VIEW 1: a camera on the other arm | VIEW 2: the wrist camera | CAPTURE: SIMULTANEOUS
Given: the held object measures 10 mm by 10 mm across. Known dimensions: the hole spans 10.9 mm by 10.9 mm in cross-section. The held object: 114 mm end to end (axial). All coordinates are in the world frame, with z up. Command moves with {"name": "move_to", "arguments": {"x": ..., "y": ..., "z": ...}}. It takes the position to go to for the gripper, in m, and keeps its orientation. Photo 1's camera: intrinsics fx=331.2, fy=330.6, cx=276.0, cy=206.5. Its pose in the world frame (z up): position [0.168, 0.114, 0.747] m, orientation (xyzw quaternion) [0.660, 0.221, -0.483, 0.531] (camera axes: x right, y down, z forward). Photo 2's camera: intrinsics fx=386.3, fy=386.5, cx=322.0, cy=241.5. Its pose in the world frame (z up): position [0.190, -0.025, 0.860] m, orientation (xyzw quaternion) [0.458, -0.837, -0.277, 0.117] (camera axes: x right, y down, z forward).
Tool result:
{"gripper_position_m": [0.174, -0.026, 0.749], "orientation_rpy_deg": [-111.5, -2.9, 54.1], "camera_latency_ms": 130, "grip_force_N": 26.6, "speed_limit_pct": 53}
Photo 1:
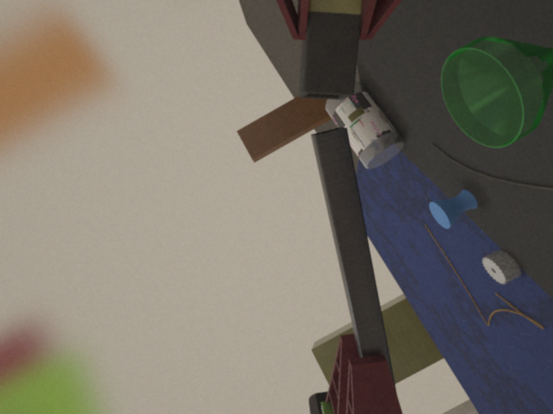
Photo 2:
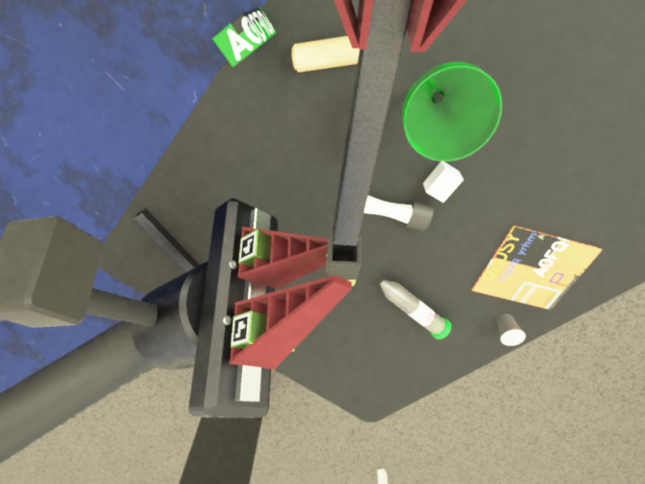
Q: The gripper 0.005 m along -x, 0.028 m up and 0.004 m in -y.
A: {"name": "move_to", "arguments": {"x": 0.169, "y": -0.030, "z": 0.777}}
